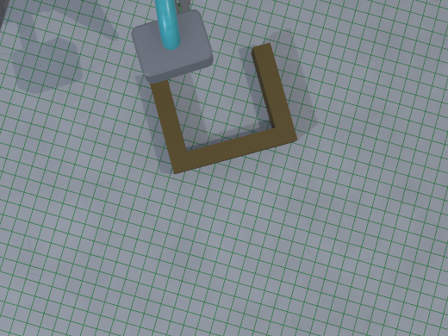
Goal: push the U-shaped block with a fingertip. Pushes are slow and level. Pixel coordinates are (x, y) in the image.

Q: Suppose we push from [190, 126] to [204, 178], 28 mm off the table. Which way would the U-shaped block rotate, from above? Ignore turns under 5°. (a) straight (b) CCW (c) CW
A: b
